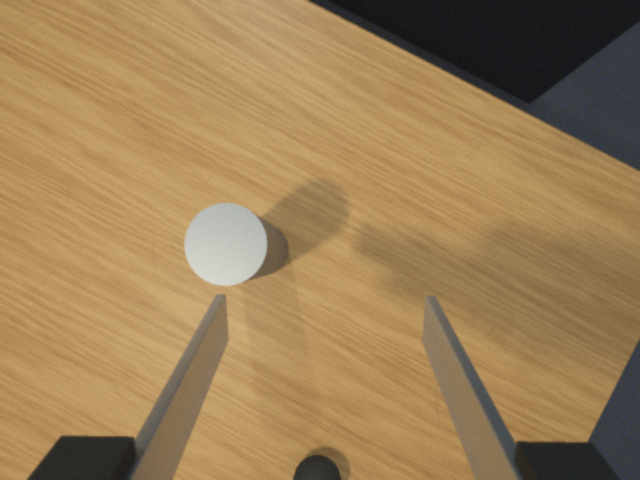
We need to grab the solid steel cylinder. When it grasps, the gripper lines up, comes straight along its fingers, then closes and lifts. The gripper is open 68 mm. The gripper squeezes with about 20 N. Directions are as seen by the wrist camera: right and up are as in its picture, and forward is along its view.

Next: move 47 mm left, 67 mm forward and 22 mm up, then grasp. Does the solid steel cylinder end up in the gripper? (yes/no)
yes

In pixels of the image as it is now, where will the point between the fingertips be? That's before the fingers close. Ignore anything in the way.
[228, 250]
